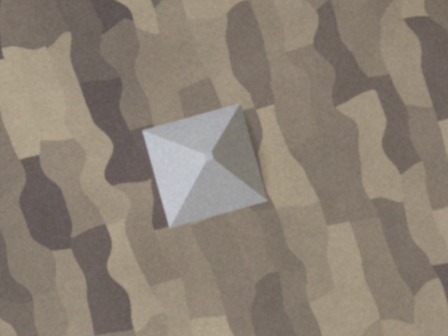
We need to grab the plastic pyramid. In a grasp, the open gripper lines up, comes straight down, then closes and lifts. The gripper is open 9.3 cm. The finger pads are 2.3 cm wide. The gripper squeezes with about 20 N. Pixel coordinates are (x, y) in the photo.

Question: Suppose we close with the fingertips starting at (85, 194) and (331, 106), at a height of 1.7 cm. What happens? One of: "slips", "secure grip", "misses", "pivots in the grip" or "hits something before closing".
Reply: slips
